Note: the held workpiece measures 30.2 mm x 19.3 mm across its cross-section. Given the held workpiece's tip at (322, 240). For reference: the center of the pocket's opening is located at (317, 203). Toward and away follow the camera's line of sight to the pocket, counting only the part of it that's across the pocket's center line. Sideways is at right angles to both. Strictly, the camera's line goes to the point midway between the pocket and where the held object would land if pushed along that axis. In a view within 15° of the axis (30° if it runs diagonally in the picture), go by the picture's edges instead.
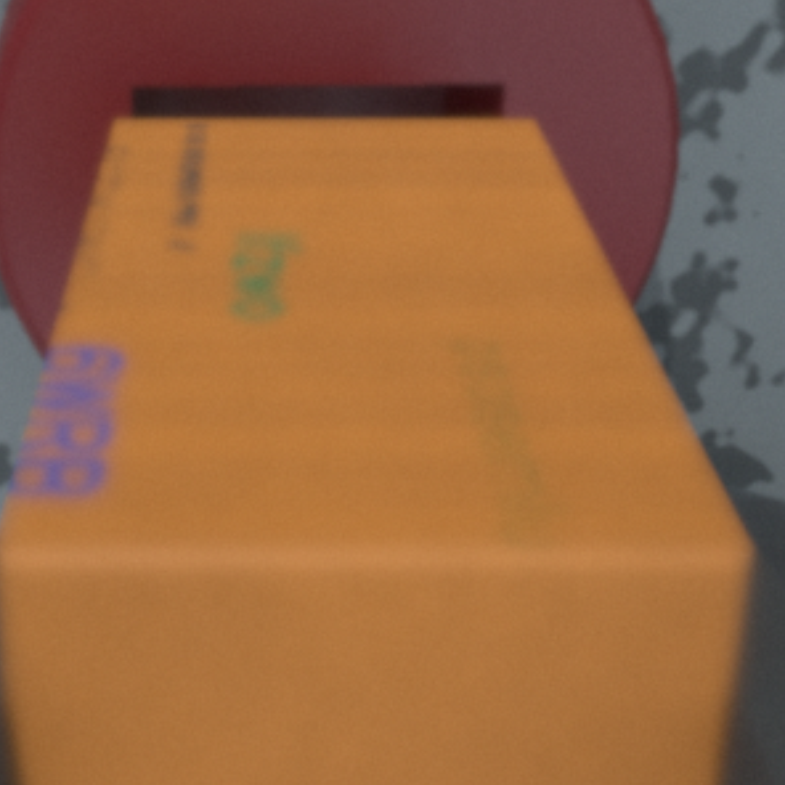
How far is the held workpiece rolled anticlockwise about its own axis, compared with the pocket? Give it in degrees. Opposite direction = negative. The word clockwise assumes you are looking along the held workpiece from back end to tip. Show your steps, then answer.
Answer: Across its tip, its midline runs from (128, 240) to (517, 240)
Matched to the pocket, that would run from (128, 235) to (516, 245)
So it's rolled about 2° anticlockwise
=> 2
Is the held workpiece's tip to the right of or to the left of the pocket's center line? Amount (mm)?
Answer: Left, 1.1 mm
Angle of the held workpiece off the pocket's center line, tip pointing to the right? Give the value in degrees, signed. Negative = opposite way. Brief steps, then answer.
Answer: Tip at (322, 240)
50 mm back along its center line: (357, 637)
If it were straight, that would be at (507, 565)
The difference has a component of 166.4 px to the left
At about 21.66 px/mm, that's 166.4 / 21.66 = 7.7 mm
Its back end leans asin(7.7 / 50) = 9° that way, so its tip points to the right
=> 9
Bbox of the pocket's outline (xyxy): [131, 83, 505, 321]
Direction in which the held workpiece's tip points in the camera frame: [0.00, -0.37, 0.93]
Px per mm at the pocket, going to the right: 12.1
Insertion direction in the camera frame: [-0.14, -0.30, 0.94]
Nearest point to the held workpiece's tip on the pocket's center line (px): (348, 254)
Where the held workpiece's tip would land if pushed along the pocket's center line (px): (294, 190)
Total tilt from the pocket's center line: 9°
